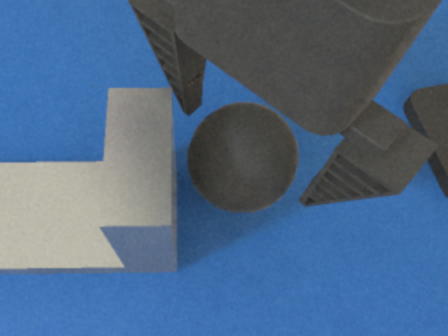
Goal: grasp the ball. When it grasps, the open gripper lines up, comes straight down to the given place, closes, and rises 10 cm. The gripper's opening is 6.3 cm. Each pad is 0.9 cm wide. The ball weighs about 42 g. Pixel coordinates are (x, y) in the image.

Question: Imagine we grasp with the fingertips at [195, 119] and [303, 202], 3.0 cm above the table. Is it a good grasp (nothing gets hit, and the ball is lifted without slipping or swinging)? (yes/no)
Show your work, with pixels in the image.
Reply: Way in: clear.
The fingers overlap it by 2.1 cm from their tips.
Width at the pads: 4.9 cm
Once gripped, the pads press on it about 10° from head-on.
Weight: about 42 g
Center of mass: [242, 158], 0.2 cm horizontally from the middle of where it's gripped
The pads can hold that.
Answer: yes
